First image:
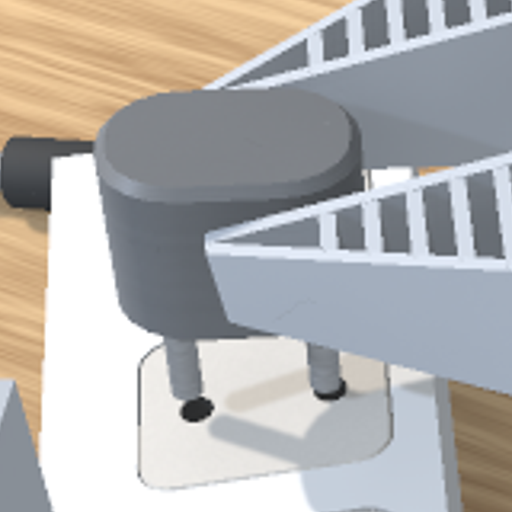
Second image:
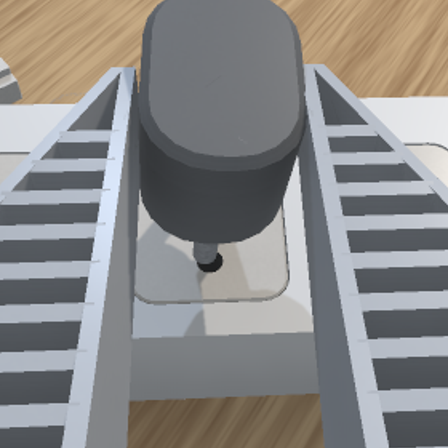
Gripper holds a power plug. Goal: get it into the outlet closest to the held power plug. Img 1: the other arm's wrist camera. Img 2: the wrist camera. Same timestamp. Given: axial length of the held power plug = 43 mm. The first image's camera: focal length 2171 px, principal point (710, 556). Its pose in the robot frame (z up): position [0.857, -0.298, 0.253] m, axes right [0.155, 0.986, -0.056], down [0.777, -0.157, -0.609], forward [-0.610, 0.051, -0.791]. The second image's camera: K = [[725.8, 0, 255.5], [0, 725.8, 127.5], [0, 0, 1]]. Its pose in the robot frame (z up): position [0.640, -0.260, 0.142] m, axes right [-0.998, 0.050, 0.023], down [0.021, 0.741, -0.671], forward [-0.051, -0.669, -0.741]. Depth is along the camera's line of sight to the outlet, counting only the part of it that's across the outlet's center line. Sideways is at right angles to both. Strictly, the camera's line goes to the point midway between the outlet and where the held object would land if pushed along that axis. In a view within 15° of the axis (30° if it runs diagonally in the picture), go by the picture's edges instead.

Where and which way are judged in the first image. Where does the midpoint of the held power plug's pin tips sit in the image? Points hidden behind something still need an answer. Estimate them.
(257, 389)
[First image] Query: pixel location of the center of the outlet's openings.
(263, 399)
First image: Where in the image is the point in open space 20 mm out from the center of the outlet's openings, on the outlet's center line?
(231, 300)
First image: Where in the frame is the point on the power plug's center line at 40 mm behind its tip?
(229, 152)
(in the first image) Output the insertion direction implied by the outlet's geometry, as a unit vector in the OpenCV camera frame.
[0.06, 0.61, 0.79]
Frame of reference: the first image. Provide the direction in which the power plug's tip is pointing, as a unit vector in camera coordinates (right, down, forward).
[-0.06, 0.70, 0.72]
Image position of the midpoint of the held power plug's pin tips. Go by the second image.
(204, 207)
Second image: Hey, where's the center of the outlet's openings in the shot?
(209, 218)
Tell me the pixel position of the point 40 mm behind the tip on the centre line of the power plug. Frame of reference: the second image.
(222, 76)
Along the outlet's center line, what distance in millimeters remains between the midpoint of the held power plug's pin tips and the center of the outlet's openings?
3 mm
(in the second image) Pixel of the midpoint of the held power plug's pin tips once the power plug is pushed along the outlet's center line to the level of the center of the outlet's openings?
(205, 217)
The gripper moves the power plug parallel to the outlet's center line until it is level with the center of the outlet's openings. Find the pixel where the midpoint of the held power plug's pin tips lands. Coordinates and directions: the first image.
(262, 404)
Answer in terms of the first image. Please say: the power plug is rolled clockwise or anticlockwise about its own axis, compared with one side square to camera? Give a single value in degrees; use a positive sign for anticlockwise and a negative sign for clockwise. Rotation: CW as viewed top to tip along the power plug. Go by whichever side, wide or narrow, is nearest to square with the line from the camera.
-3.5
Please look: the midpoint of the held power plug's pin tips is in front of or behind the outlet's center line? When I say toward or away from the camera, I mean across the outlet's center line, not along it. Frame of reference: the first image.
In front
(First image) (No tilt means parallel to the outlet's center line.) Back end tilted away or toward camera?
away
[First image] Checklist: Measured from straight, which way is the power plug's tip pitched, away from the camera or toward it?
The tip is pitched 3.8° toward the camera.
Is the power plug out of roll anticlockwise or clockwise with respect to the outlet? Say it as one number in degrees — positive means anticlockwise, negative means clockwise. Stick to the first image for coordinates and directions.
0.0
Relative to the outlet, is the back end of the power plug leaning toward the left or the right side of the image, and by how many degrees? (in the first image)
Toward the right side, 8.7 degrees
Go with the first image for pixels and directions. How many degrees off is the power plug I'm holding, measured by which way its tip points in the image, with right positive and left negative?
-8.7°
